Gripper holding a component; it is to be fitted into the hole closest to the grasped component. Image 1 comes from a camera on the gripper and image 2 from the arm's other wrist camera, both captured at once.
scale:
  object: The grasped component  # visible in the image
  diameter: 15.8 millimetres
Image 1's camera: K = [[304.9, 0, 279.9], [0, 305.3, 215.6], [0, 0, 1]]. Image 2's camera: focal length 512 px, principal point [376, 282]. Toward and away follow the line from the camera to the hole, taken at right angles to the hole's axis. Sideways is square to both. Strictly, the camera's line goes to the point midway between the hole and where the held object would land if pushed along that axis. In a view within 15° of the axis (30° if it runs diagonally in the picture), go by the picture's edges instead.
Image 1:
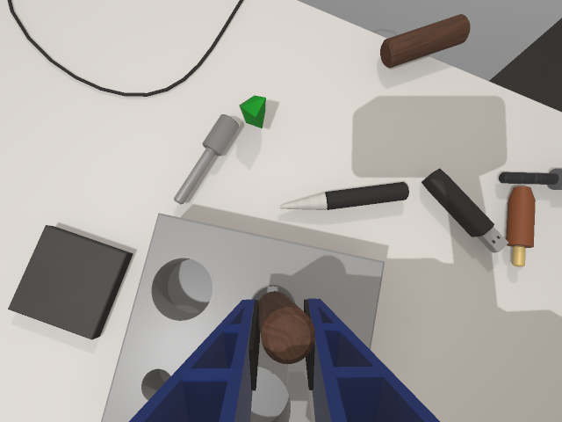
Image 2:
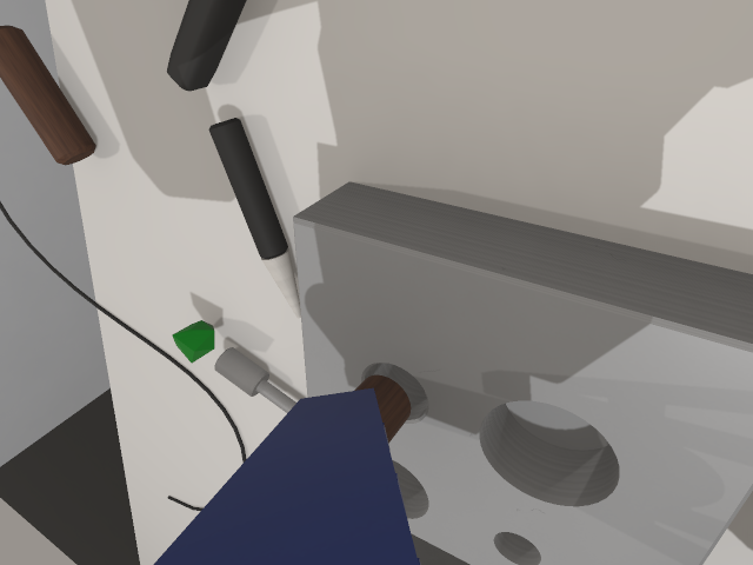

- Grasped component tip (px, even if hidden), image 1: [274, 308]
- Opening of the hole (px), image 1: [272, 309]
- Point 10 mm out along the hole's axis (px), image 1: [271, 312]
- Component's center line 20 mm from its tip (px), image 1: [278, 317]
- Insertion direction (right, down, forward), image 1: [0.00, 0.15, 0.99]
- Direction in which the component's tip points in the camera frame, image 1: [-0.11, 0.14, 0.98]
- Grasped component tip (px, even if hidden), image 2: [388, 396]
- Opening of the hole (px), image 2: [393, 393]
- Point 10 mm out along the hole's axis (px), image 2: [376, 417]
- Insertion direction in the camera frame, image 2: [0.48, -0.47, 0.74]
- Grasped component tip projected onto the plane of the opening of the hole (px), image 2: [392, 391]
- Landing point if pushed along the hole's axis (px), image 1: [274, 308]

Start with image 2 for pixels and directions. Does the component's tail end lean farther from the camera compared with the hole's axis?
No

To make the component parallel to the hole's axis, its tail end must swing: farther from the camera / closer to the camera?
Farther
